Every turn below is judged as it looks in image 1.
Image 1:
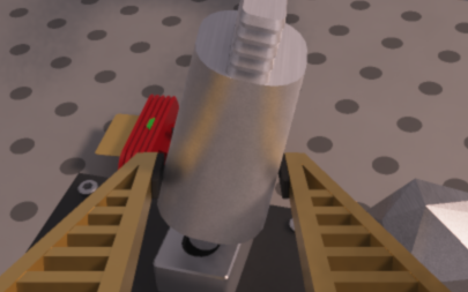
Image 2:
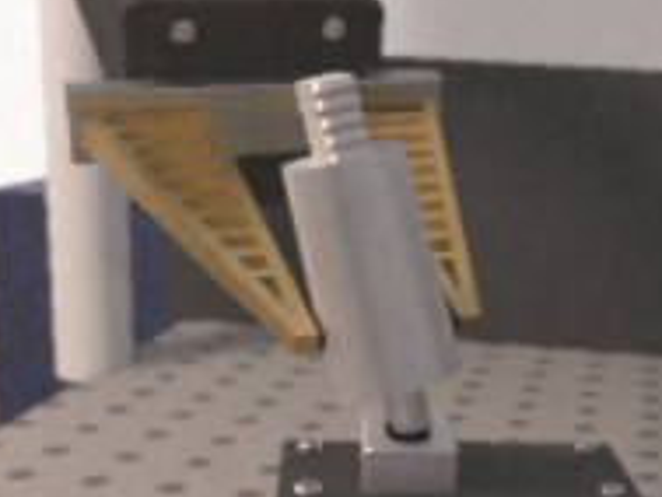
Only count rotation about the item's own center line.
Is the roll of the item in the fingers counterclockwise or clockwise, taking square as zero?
Clockwise
